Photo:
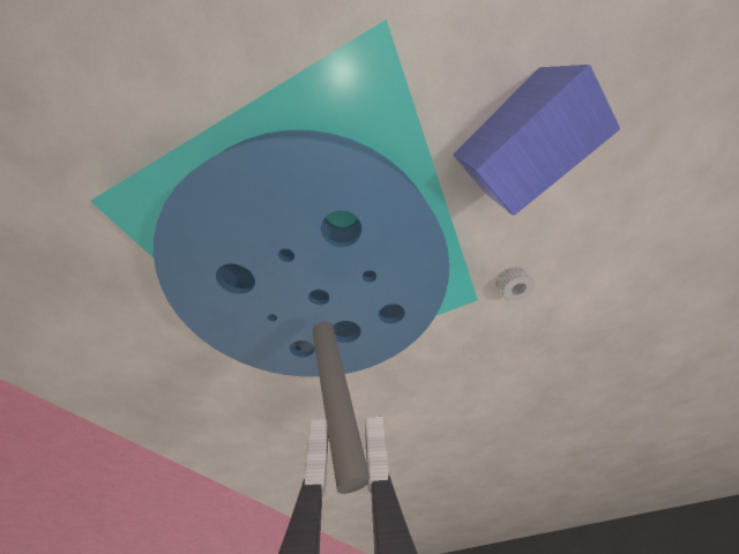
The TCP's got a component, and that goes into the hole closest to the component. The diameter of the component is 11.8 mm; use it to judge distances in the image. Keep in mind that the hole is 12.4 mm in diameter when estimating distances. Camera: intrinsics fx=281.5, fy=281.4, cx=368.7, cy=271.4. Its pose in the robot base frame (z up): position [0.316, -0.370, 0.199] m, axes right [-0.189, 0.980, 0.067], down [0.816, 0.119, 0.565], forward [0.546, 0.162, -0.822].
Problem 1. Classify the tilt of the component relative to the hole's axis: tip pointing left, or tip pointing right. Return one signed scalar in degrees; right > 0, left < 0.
-12

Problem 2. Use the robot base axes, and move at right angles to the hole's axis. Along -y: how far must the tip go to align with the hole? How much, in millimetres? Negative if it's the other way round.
4.1

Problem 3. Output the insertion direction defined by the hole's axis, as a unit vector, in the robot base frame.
[0.00, 0.00, -1.00]

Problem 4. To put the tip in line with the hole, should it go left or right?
left

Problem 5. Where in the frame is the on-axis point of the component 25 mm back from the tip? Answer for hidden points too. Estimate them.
[330, 366]

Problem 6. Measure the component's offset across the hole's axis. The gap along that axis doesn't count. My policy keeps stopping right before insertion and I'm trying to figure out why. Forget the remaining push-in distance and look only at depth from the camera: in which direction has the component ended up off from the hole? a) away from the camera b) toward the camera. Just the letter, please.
a

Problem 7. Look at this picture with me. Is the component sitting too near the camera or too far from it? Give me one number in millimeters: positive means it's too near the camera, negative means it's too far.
-4.3 mm

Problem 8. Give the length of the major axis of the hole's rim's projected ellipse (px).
21

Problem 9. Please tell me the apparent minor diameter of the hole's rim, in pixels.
16

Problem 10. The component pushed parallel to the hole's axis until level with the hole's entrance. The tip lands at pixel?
[325, 303]

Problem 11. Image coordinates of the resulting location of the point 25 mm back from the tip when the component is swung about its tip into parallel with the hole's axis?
[319, 367]

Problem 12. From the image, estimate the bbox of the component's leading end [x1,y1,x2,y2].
[312, 321, 333, 337]

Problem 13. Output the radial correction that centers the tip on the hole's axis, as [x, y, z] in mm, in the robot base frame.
[-4.2, -4.1, 0.0]

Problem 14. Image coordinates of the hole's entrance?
[319, 297]

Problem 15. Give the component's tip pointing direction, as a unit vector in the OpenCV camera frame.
[-0.27, -0.56, 0.79]

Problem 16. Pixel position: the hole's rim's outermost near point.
[319, 289]

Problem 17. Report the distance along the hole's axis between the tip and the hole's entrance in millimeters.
21.4 mm

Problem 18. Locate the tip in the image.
[322, 329]
